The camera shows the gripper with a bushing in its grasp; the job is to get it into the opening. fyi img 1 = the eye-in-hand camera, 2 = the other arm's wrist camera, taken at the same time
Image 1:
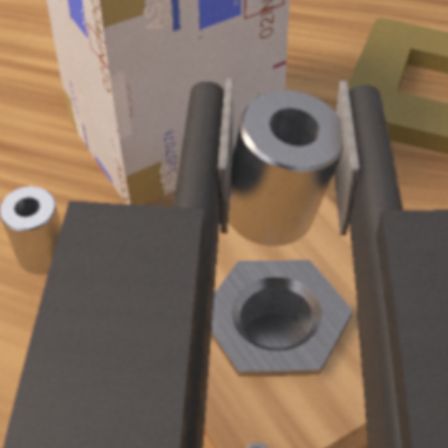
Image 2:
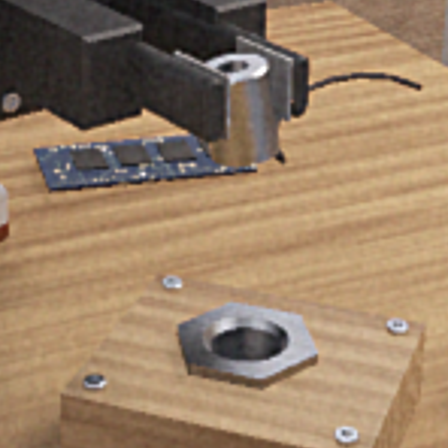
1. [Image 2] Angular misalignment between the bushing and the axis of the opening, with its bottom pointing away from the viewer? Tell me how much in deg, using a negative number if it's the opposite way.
2

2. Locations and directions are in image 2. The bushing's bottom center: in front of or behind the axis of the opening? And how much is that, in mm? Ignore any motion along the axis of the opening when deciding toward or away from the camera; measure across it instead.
behind, 6.2 mm

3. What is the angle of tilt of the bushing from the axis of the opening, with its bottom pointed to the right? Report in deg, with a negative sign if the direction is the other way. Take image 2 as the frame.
10

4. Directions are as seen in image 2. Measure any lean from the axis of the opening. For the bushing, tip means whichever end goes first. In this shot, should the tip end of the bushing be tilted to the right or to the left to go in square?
It should be tilted to the left.
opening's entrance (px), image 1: (276, 312)
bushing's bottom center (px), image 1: (269, 206)
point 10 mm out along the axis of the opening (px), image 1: (278, 287)
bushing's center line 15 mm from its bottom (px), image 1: (287, 148)
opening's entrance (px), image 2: (246, 338)
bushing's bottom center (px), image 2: (246, 151)
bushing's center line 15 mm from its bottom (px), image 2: (235, 87)
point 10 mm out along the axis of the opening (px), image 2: (247, 298)
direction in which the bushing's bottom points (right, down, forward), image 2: [0.16, 0.92, 0.36]
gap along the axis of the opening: 42.4 mm
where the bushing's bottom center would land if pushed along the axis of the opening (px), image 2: (241, 324)
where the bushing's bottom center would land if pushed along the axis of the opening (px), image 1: (262, 334)
